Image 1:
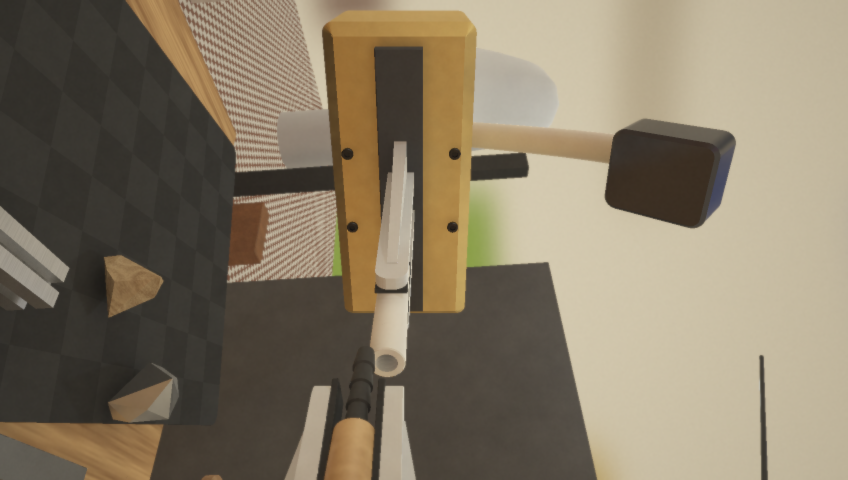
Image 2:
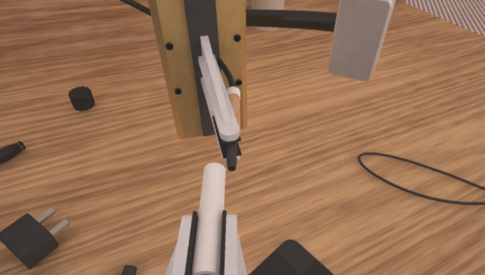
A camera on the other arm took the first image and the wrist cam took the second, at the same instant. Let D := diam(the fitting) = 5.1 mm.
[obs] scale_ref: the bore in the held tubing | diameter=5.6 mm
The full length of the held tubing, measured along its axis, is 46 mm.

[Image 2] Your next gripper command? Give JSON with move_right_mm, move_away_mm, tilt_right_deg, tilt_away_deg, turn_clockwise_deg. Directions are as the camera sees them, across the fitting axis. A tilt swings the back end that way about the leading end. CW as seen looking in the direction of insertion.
{"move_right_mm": 7.4, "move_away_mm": 3.6, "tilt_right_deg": 0, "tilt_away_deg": 0, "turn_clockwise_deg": 0}
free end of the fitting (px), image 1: (366, 352)
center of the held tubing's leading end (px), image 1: (386, 363)
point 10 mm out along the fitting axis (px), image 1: (369, 326)
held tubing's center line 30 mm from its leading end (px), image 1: (392, 295)
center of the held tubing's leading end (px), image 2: (214, 169)
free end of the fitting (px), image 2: (231, 168)
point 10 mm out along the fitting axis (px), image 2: (231, 185)
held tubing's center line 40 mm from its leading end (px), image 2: (207, 259)
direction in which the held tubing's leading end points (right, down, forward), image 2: [-0.01, -0.67, 0.75]
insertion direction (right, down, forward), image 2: [-0.01, -0.67, 0.75]
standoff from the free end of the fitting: 4.4 mm
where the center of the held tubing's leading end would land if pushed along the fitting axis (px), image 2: (215, 162)
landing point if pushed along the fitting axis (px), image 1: (385, 375)
